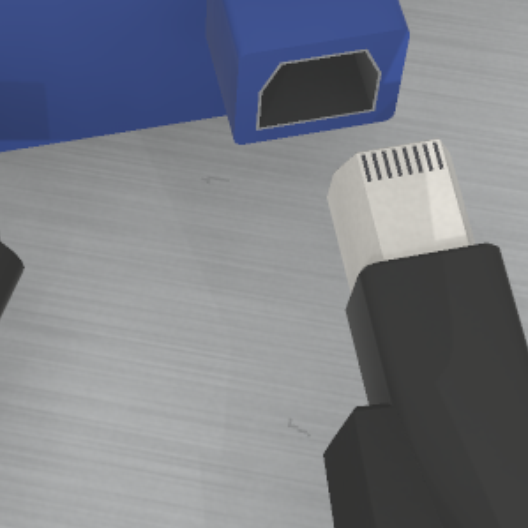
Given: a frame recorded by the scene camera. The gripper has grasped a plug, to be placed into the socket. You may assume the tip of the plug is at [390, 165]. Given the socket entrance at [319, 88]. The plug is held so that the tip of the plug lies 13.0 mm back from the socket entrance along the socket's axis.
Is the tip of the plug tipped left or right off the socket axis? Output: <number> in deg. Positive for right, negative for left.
3
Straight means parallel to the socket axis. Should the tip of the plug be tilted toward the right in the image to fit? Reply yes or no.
no
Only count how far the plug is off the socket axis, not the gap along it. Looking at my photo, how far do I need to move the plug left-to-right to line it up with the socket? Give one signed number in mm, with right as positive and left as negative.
-5 mm
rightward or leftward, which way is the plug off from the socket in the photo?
rightward
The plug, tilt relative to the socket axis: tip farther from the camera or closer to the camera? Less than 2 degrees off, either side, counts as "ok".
Closer
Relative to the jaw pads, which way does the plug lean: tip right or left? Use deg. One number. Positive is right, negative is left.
1
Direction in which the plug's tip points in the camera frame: [-0.19, -0.91, 0.36]
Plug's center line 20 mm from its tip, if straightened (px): [435, 307]
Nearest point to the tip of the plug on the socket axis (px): [345, 174]
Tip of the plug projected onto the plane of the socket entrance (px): [362, 80]
